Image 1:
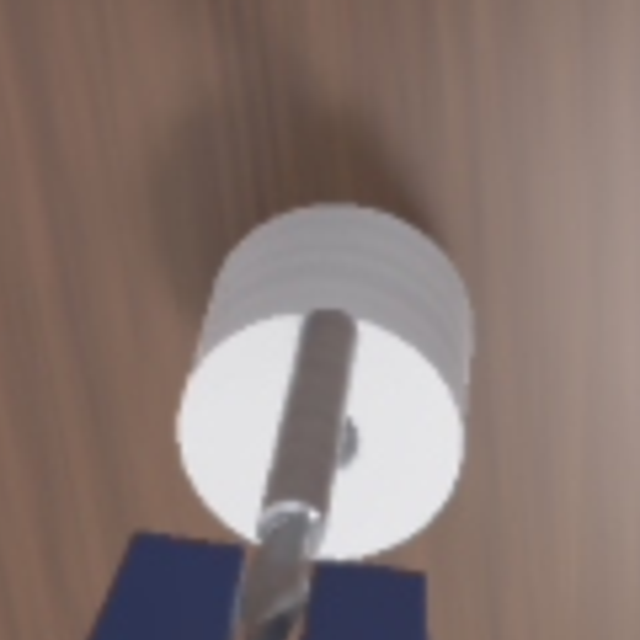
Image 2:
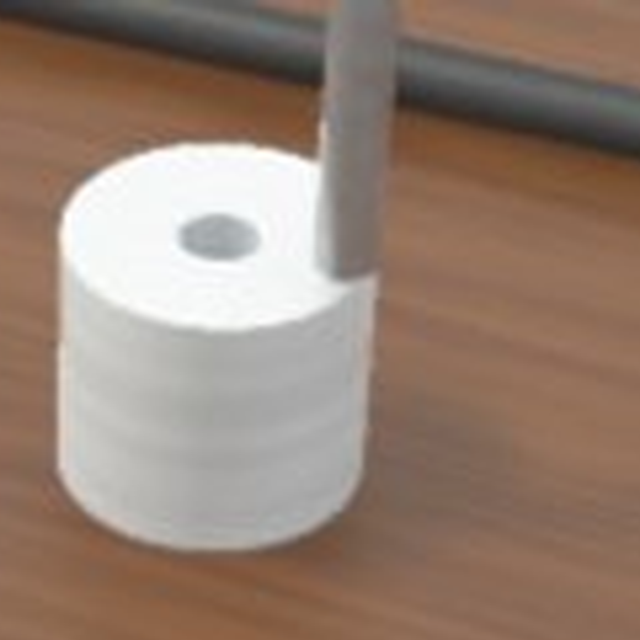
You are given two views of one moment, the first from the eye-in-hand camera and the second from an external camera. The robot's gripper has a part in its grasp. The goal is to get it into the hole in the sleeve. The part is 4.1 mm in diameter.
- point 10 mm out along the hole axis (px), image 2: [227, 88]
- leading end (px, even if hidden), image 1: [329, 333]
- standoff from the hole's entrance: 1.3 mm
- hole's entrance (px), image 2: [220, 234]
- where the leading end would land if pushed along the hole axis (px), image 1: [331, 323]

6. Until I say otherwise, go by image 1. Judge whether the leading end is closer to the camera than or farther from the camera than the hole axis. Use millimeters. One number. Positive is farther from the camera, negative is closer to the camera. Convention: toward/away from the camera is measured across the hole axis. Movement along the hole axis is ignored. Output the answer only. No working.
-9.0

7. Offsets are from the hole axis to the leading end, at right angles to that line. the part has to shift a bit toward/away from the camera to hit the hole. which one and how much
away, 9.0 mm
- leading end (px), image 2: [344, 267]
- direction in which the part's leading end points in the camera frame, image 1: [0.08, -0.61, 0.79]
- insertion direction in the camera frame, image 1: [0.07, -0.61, 0.79]
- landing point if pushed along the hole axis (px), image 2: [342, 286]
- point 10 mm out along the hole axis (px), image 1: [305, 520]

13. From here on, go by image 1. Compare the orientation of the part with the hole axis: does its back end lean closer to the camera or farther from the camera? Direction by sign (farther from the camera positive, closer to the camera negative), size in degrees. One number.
-0.5

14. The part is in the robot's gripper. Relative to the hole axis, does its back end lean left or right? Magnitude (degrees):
0.2° left

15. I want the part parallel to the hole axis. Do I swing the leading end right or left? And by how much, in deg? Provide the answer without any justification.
0.2° left
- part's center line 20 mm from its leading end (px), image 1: [298, 494]
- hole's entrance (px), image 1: [319, 440]
